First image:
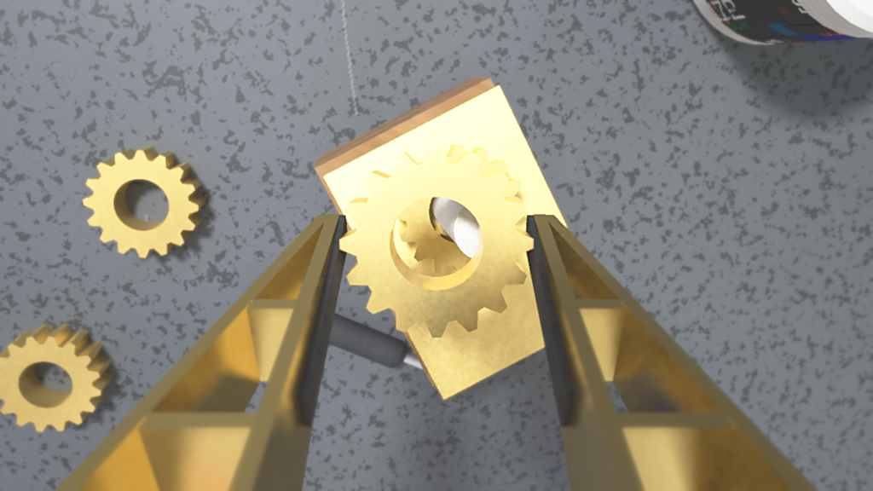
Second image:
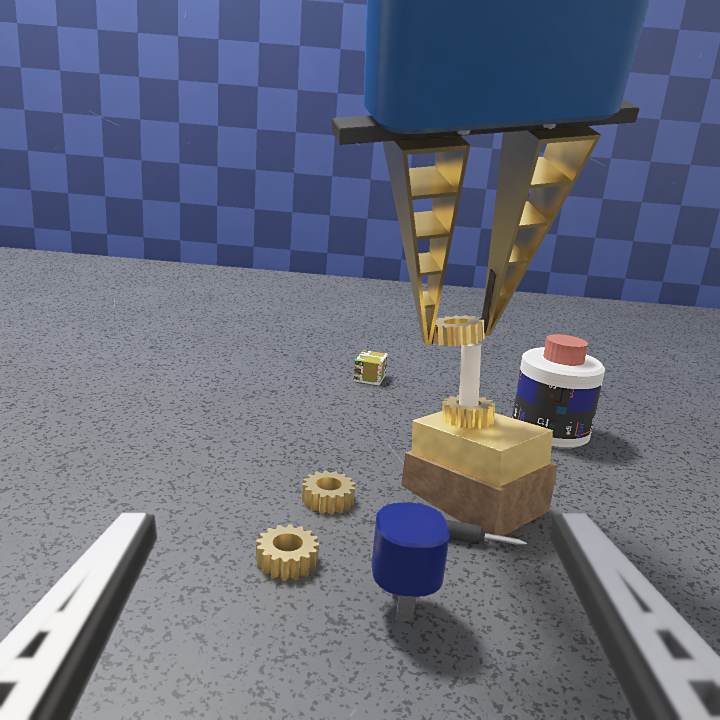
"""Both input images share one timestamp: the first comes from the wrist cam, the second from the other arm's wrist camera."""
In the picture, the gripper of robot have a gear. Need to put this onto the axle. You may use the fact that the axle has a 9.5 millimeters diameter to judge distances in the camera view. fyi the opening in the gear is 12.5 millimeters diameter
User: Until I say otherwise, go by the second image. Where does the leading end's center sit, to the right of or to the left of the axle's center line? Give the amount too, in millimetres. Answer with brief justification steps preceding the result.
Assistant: Leading end at (457, 339), axle at (471, 343)
Gap along the axis ≈ 2.6 mm
Pushed straight on, it lands at (457, 344)
Its miss has a component of 14.3 px to the left
Scale that way ≈ 2.09 px/mm
Offset = 14.3 / 2.09 = 6.8 mm
So: 6.8 mm left
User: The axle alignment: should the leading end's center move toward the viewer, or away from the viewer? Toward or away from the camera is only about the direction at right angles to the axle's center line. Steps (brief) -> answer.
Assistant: Leading end at (457, 339), axle at (471, 343)
Gap along the axis ≈ 2.6 mm
Pushed straight on, it lands at (457, 344)
Its miss has a component of 1.5 px toward the viewer
Scale that way ≈ 0.44 px/mm
Offset = 1.5 / 0.44 = 3.4 mm
So: Away
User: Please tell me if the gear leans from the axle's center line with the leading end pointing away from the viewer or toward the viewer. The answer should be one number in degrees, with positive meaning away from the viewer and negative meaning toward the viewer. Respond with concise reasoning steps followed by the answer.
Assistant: If it were straight, the gear would be seen about 78° from end-on
It's seen about 76° from end-on
Its tail end leans 78 - 76 = 2° toward the viewer, so its leading end points away from the viewer
So: 2
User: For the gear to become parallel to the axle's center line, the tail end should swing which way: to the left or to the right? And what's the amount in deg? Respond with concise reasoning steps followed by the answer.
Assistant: Leading end at (457, 339)
10 mm back along its center line: (456, 319)
If it were straight, that would be at (458, 319)
The difference has a component of 1.7 px to the left
At about 2.12 px/mm, that's 1.7 / 2.12 = 0.8 mm
Its tail end leans asin(0.8 / 10) = 5° that way, so its leading end points to the right
So: 5 degrees right
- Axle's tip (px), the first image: (485, 229)
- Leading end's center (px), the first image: (436, 234)
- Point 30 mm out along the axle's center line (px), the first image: (529, 263)
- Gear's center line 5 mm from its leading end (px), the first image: (436, 239)
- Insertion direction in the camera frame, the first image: [-0.09, -0.14, 0.99]
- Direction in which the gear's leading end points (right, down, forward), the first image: [0.00, -0.15, 0.99]
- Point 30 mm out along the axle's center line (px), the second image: (474, 282)
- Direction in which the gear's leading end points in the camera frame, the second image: [0.08, 0.96, 0.27]
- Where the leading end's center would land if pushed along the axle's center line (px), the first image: (435, 232)
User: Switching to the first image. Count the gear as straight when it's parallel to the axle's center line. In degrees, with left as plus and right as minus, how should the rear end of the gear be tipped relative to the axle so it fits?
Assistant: -5°
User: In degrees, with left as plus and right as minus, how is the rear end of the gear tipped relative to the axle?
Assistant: +5°
